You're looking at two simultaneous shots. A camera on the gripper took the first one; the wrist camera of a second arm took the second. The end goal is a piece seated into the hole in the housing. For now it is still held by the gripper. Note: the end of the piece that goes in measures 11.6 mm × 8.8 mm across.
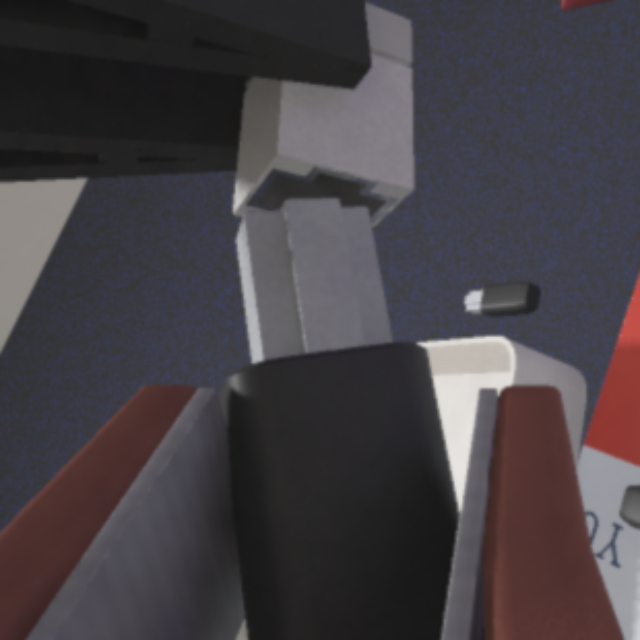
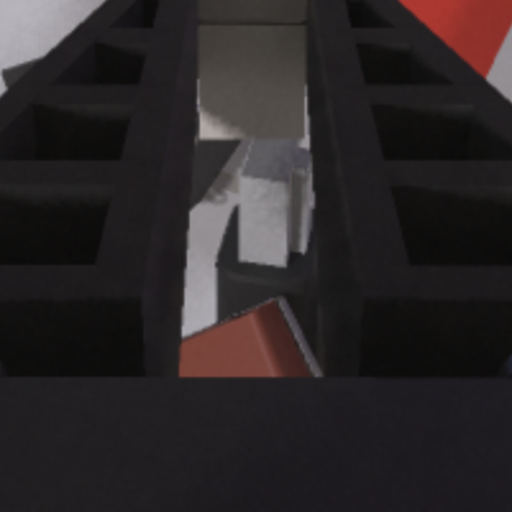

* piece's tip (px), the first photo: [301, 221]
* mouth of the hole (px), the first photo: [322, 202]
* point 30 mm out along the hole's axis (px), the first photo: [310, 493]
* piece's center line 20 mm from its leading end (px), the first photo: [333, 420]
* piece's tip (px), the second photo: [271, 154]
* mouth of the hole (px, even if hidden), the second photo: [252, 116]
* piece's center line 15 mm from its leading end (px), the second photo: [269, 237]
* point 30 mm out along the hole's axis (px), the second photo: [252, 303]
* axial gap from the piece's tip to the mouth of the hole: 4.3 mm
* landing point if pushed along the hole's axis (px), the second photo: [271, 125]
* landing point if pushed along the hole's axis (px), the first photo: [304, 184]
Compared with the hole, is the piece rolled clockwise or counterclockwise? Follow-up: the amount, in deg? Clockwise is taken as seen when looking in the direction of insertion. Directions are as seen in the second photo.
11 degrees counterclockwise
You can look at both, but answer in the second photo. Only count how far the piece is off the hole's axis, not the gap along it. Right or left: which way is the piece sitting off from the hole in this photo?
right
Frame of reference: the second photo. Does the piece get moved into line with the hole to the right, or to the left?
left
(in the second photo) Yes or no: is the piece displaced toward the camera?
Yes
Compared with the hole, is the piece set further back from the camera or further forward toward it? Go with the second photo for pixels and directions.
Further forward
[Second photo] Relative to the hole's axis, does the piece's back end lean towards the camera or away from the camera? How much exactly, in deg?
11 degrees away
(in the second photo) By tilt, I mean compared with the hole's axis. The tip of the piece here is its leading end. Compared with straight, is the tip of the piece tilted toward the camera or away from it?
The tip is tilted 11° toward the camera.
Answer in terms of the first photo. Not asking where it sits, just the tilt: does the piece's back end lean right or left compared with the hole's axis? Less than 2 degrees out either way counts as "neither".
right
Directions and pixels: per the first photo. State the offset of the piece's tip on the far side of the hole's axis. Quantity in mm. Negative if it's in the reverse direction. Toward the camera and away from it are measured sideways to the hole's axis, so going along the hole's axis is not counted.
-3.5
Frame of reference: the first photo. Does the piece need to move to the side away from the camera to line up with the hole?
Yes
